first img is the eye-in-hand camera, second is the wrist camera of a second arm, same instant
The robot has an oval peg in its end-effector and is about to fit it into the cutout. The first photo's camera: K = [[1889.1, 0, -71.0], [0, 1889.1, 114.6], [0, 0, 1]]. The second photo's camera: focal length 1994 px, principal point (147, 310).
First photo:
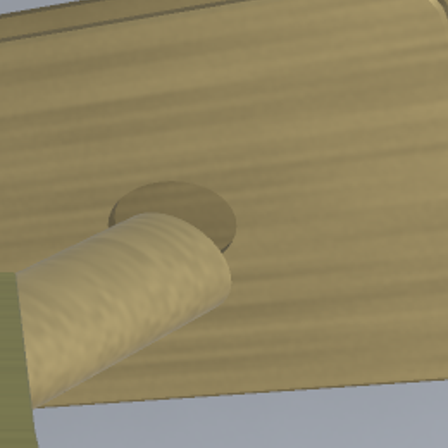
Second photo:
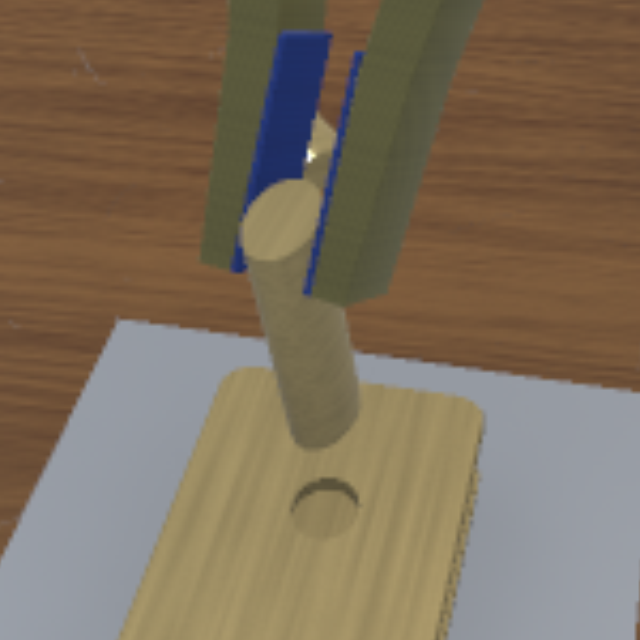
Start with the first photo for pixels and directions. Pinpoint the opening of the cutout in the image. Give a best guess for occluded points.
(171, 225)

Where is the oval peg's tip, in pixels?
(173, 261)

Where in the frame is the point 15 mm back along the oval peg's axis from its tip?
(57, 321)

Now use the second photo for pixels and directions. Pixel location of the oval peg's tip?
(325, 411)

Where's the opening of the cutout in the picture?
(325, 508)

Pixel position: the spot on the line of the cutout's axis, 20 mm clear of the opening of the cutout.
(330, 384)

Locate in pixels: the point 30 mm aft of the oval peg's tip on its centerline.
(293, 271)

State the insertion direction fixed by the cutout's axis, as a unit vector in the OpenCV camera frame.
[0.02, 0.82, 0.57]

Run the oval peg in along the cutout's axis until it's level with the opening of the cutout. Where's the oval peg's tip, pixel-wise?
(322, 486)

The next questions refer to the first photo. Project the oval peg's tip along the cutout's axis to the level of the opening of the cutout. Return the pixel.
(212, 208)

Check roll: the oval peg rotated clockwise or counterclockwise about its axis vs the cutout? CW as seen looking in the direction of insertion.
Clockwise

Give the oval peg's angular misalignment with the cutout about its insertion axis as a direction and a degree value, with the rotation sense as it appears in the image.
clockwise 17 deg

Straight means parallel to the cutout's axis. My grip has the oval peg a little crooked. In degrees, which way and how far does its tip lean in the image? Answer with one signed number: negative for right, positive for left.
-21°

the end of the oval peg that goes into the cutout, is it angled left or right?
right

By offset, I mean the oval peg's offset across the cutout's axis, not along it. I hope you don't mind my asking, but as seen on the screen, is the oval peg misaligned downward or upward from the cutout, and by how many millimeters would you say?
Upward, 2.4 mm

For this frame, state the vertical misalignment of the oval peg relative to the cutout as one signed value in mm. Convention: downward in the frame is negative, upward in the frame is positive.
+2.4 mm

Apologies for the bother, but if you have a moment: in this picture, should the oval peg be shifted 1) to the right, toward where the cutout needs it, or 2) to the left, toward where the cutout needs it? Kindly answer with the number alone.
2

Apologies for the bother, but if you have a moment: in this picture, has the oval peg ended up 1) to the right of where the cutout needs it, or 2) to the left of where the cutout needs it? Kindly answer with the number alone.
1
